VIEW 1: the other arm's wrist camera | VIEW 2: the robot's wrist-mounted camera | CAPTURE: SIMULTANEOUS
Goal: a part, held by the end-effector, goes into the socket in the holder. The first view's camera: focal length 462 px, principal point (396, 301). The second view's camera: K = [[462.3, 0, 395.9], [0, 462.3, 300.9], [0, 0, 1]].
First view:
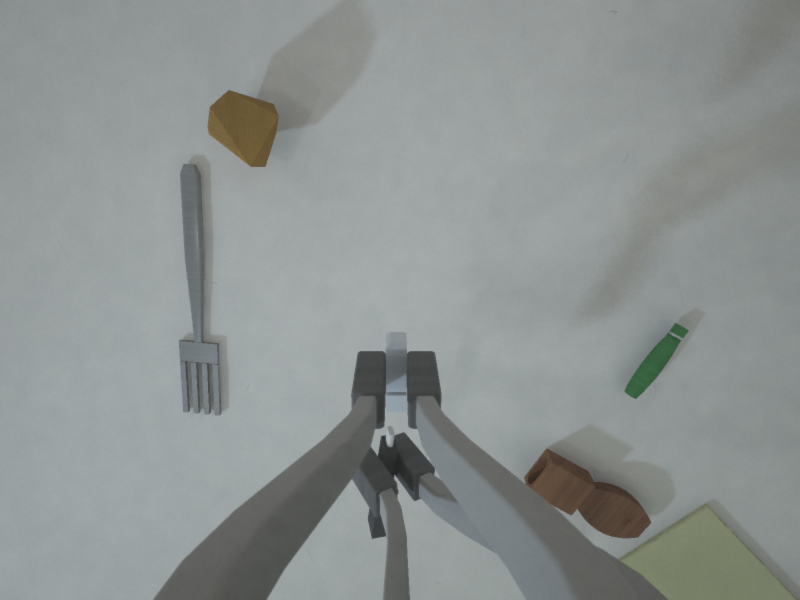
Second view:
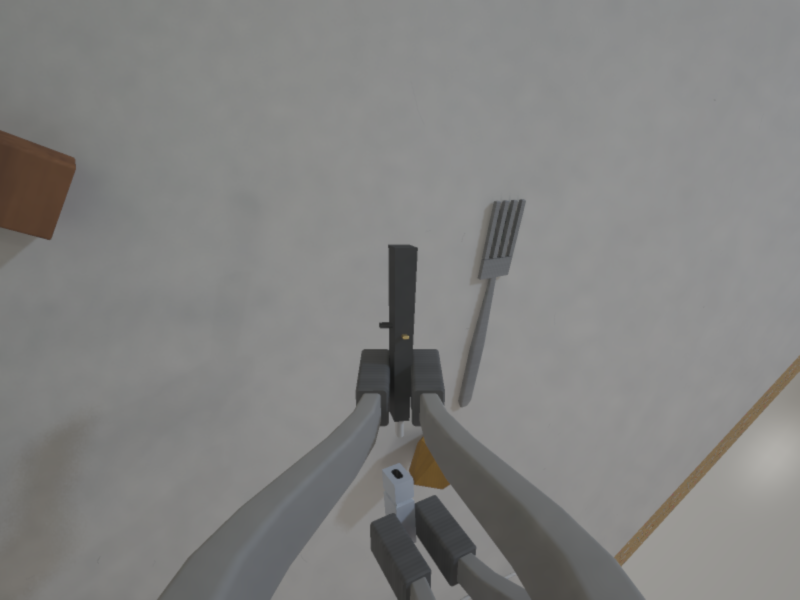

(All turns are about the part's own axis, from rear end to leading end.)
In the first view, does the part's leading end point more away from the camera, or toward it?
Toward
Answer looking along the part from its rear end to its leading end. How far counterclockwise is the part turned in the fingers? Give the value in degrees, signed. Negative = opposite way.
14
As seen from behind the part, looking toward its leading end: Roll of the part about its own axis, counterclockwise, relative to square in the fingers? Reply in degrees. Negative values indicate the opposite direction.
14
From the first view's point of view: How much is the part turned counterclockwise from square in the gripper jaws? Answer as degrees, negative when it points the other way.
-14
